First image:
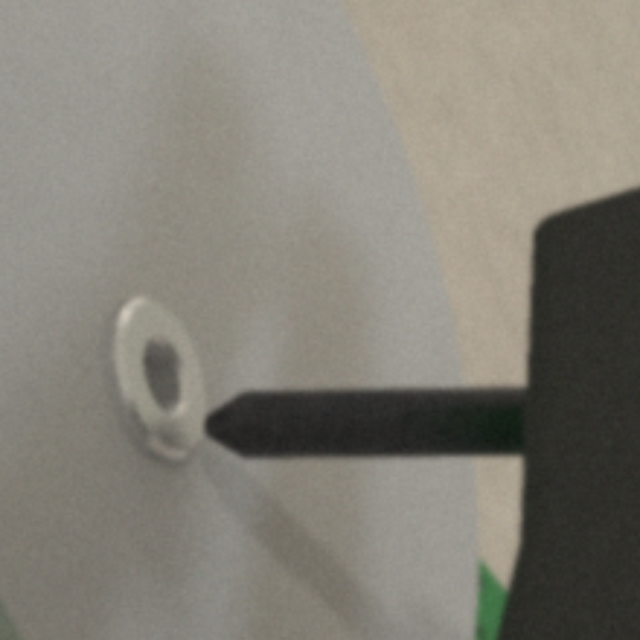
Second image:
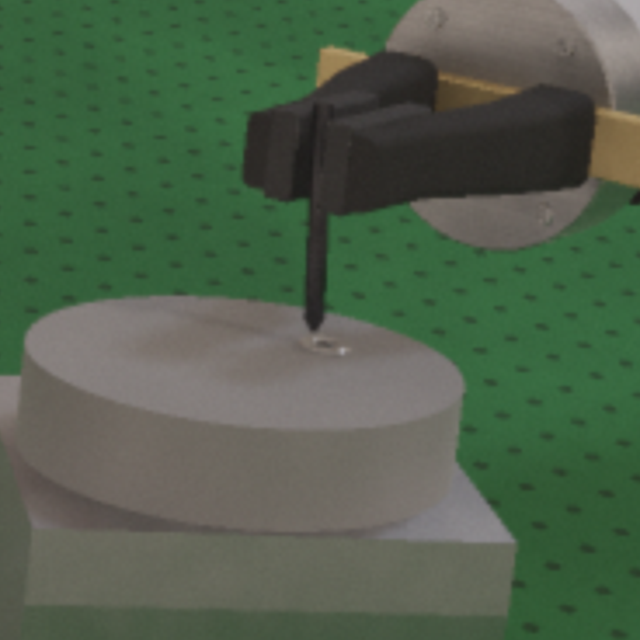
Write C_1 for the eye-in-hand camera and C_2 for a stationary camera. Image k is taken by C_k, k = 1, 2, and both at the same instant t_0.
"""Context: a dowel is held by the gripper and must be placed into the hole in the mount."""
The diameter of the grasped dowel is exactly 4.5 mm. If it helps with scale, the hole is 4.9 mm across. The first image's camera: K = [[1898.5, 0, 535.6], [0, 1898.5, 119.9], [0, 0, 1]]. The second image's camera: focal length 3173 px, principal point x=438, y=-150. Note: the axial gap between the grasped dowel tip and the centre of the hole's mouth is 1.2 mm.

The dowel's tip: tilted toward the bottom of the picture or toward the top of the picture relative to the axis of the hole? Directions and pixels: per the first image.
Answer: Up
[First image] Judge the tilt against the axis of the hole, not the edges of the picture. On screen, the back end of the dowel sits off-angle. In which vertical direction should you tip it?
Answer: Up
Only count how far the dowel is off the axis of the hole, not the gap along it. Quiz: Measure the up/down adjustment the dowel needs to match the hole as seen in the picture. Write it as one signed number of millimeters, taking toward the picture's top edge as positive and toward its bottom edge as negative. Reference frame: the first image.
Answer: +4 mm
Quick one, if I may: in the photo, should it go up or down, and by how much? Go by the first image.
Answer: Up, 4 mm
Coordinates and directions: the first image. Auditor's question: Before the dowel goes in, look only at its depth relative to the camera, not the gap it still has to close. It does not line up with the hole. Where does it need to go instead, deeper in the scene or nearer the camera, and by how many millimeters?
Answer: Nearer the camera, 2 mm
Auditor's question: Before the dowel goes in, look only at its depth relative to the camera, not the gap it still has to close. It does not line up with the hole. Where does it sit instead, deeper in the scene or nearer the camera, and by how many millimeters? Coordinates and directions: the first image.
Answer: Deeper in the scene, 2 mm
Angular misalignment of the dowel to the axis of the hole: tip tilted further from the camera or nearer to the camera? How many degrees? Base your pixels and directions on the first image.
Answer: 0°
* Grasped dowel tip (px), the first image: x=208, y=425
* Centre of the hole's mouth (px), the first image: x=166, y=375
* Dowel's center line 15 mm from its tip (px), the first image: x=421, y=422
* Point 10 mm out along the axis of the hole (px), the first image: x=299, y=335
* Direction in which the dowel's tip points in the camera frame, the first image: [-0.96, 0.06, 0.27]
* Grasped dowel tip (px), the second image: x=313, y=331
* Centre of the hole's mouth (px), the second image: x=325, y=343
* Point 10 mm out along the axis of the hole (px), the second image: x=330, y=296
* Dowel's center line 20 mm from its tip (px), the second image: x=317, y=235
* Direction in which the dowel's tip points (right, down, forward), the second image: [-0.04, 0.99, -0.11]
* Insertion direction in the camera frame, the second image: [-0.12, 0.99, 0.12]
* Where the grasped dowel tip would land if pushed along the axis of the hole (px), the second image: x=312, y=337
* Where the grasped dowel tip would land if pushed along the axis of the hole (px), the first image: x=192, y=430
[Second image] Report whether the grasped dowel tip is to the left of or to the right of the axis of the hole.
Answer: Left
